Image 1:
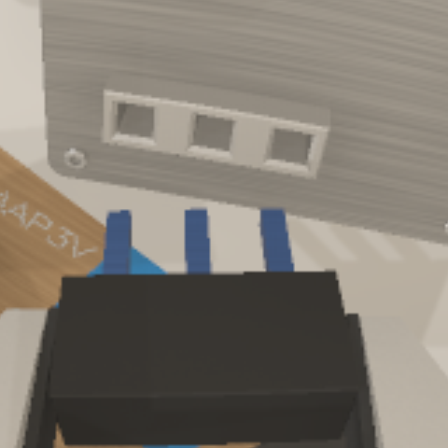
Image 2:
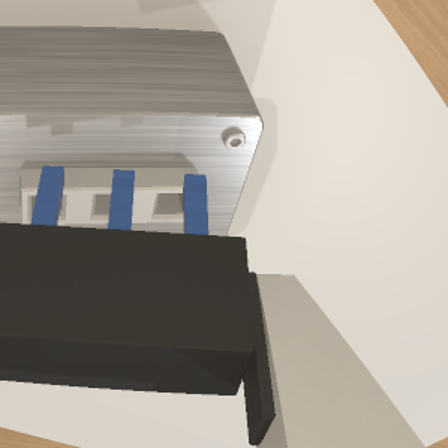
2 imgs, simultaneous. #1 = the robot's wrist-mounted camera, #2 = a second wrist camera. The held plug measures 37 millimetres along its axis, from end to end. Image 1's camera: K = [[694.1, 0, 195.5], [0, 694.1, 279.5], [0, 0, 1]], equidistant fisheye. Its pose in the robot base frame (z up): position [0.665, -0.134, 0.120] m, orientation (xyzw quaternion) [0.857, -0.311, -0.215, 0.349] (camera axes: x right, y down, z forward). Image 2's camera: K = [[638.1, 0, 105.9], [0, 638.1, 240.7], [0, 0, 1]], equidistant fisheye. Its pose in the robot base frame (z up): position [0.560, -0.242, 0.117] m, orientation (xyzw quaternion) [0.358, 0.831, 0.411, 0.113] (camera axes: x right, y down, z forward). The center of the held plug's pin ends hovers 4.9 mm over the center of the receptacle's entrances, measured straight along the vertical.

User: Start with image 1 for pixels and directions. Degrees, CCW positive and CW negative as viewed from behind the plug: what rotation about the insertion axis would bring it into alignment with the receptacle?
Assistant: -5°
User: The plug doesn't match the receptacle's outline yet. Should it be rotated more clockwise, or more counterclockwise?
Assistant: It should be rotated more clockwise.
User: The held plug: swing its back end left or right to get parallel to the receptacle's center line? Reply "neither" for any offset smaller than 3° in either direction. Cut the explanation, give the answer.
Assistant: left
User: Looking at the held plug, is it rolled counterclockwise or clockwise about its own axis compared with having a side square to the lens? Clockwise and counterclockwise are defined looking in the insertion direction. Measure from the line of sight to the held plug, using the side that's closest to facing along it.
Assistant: clockwise
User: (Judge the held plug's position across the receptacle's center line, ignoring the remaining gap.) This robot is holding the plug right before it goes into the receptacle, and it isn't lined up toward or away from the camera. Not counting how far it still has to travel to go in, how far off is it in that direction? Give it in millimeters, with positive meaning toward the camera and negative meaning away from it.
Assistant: -13 mm
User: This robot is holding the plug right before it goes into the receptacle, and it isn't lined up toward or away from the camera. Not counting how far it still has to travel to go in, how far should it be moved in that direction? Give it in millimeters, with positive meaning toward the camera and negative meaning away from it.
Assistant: +13 mm
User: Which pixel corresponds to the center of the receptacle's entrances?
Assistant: (212, 136)
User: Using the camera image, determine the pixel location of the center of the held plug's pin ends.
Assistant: (195, 217)
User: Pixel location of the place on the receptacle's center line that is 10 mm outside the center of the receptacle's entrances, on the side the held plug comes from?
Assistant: (202, 177)
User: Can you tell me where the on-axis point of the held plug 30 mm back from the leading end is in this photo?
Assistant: (202, 377)
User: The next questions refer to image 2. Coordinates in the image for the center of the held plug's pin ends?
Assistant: (123, 177)
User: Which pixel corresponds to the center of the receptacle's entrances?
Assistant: (110, 207)
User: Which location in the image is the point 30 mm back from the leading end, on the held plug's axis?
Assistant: (111, 326)
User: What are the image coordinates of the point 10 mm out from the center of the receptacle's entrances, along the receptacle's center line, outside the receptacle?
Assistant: (116, 248)
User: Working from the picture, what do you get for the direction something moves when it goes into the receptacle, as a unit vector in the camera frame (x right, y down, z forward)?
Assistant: [-0.11, -0.76, 0.64]
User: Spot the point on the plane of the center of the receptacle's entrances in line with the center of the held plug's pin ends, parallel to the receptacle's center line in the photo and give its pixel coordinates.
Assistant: (120, 158)
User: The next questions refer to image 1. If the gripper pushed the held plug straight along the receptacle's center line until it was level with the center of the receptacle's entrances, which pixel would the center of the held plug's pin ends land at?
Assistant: (200, 197)
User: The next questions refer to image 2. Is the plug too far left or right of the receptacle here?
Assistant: right
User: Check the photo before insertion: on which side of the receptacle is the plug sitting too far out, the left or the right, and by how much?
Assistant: The right, 3 mm
